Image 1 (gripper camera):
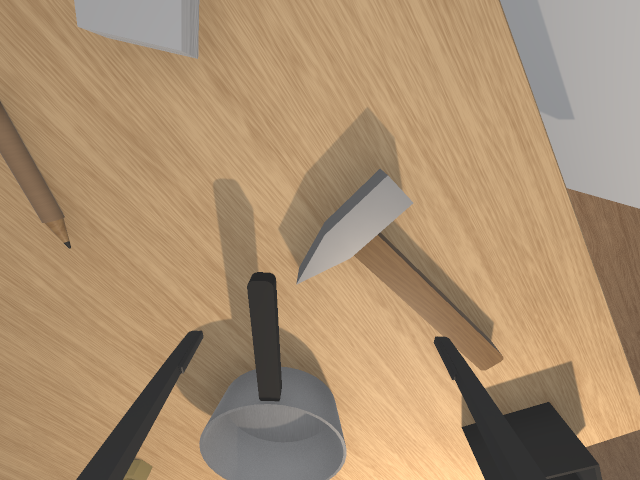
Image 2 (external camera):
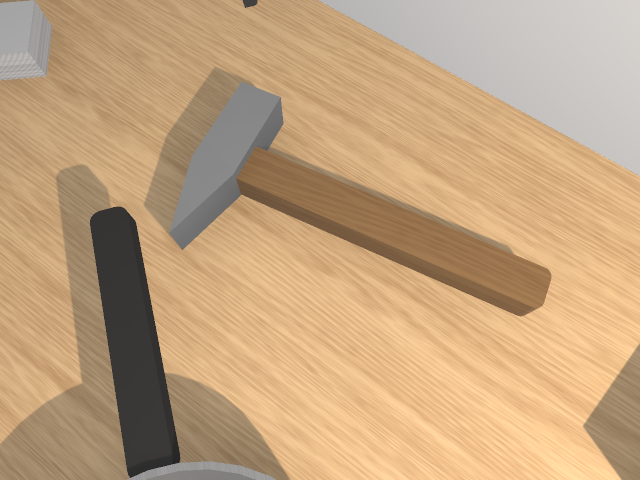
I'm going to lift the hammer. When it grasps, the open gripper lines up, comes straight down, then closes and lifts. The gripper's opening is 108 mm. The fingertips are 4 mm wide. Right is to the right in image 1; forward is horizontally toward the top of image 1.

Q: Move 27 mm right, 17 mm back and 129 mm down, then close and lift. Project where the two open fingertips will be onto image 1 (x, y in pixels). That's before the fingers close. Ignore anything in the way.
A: [291, 247] and [408, 250]

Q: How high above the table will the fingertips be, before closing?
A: 15 mm

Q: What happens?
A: It slips out of the fingers as they lift.

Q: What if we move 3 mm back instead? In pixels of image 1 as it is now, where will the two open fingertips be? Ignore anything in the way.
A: [204, 339] and [432, 344]

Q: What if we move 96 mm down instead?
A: [252, 246] and [389, 249]

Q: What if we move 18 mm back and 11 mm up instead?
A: [200, 382] and [436, 388]

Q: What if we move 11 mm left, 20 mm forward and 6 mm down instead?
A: [176, 290] and [412, 295]
